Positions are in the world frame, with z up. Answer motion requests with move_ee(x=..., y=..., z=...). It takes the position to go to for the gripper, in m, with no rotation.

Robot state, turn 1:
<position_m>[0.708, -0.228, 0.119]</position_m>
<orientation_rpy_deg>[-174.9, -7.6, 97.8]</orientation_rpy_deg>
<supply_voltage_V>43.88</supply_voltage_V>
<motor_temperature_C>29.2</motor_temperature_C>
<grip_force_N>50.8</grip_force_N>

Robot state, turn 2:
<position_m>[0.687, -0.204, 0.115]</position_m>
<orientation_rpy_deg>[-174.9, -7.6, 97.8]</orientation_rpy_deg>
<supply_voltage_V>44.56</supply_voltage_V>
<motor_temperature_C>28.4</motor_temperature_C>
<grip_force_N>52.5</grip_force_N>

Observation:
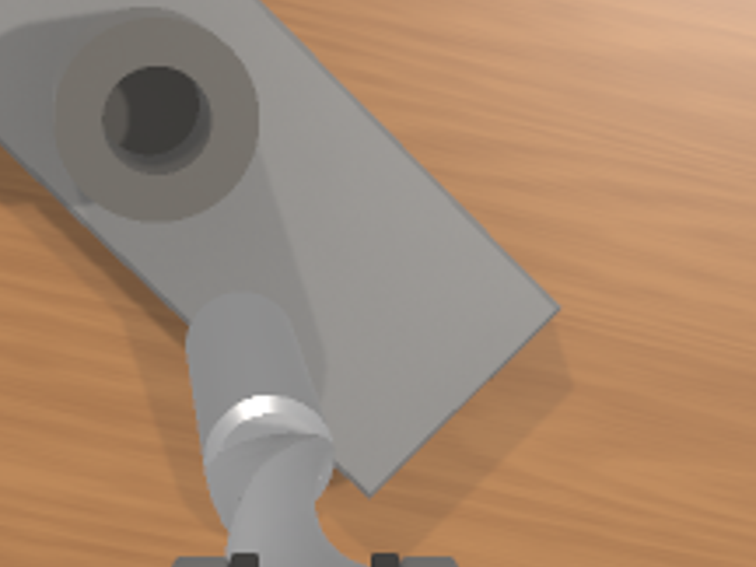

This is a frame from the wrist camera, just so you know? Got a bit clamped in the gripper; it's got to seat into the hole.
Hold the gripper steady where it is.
move_ee(x=0.687, y=-0.204, z=0.115)
